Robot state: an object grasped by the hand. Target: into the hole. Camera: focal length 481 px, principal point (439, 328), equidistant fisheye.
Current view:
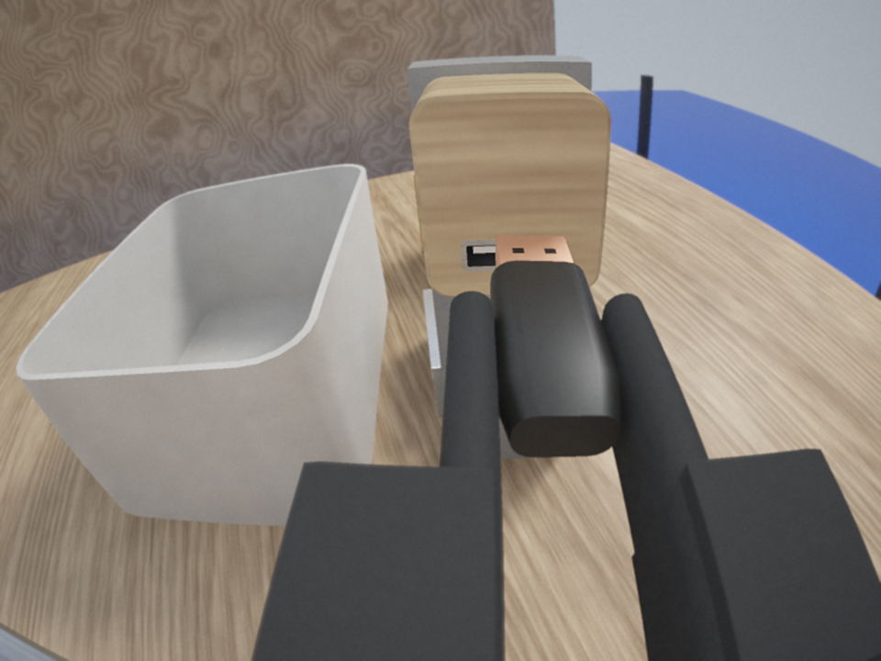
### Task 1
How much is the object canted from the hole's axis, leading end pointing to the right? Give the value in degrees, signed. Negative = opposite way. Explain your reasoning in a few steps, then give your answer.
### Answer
Leading end at (529, 246)
30 mm back along its center line: (552, 361)
If it were straight, that would be at (553, 360)
The difference has a component of 1.0 px to the left
At about 8.01 px/mm, that's 1.0 / 8.01 = 0.1 mm
Its rear end leans asin(0.1 / 30) = 0° that way
Answer: 0
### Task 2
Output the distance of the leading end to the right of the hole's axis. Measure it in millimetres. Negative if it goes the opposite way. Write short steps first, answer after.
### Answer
Leading end at (529, 246), hole at (497, 255)
Gap along the axis ≈ 9.5 mm
Pushed straight in, it lands at (524, 223)
Its miss has a component of 31.5 px to the right
Scale that way ≈ 5.12 px/mm
Offset = 31.5 / 5.12 = 6.2 mm
Answer: 6.2
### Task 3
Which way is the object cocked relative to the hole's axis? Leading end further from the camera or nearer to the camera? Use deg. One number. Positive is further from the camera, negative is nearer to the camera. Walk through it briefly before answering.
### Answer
If it were straight, the object would be seen about 28° from end-on
It's seen about 29° from end-on
Its rear end leans 29 - 28 = 1° further from the camera, so its leading end points nearer to the camera
Answer: -1
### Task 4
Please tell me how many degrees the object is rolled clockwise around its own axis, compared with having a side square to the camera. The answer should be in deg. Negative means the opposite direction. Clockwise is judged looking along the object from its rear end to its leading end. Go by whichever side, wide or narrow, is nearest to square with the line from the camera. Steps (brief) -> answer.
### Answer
Across its leading end, its midline runs from (495, 246) to (563, 247)
Square to the camera, that would run from (496, 253) to (563, 239)
So it's rolled about 15° clockwise
Answer: 15
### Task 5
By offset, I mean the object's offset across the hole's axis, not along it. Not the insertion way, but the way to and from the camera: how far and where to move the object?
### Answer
6.0 mm farther from the camera
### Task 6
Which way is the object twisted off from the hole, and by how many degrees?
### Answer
Clockwise, 3°
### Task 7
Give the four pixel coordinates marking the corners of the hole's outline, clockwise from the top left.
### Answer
(465, 245), (528, 243), (528, 264), (467, 267)
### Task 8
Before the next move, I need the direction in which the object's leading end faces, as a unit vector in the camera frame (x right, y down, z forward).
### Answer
[0.06, -0.61, 0.79]
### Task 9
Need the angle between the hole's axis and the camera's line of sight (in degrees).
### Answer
29
